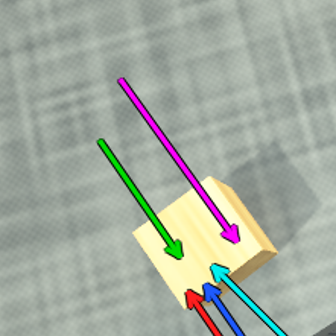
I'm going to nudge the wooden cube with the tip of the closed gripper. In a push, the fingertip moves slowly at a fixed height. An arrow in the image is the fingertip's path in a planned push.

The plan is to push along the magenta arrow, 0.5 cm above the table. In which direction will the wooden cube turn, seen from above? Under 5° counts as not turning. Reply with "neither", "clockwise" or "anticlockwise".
clockwise
